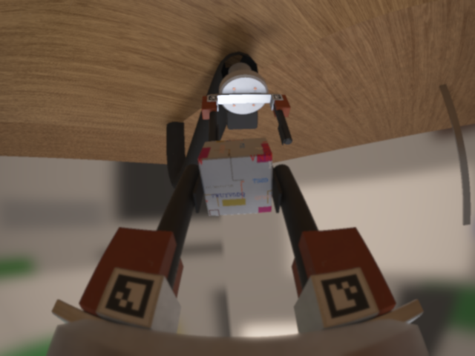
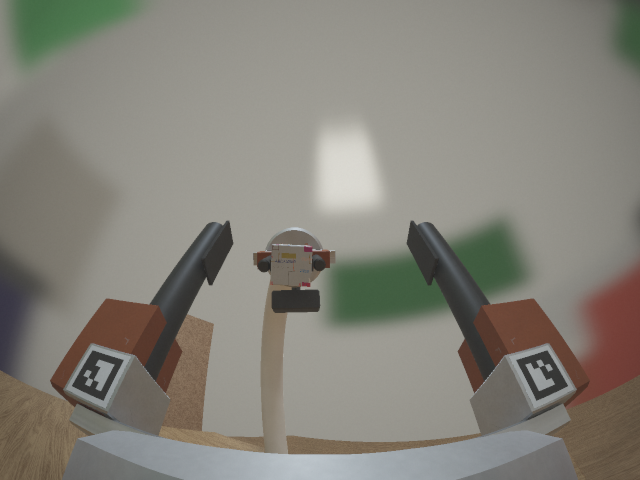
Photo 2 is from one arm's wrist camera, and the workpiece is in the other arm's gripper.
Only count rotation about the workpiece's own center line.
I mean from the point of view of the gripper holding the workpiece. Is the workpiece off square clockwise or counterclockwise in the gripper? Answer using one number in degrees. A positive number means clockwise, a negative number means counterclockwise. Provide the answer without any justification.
-4
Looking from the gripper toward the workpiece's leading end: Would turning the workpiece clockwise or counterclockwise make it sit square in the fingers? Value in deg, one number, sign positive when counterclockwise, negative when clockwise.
-4
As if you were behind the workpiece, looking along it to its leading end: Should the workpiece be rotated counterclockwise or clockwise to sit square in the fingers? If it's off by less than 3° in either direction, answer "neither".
clockwise
